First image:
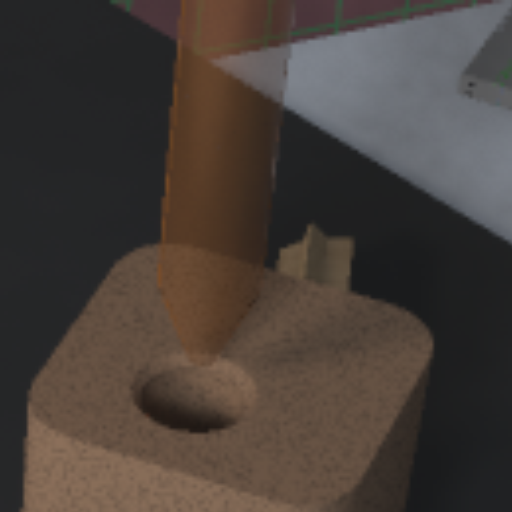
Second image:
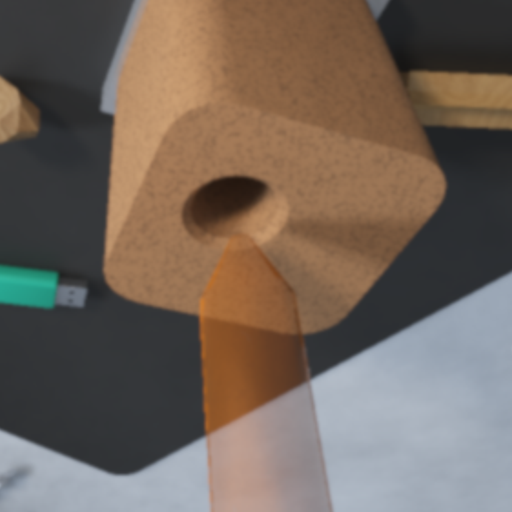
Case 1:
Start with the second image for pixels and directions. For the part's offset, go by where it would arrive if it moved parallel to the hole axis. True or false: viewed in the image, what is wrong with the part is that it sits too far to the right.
True
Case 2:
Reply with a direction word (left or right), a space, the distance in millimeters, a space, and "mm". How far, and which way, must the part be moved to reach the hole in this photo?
left 1 mm
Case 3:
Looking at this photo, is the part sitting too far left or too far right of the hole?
It's sitting too far right.
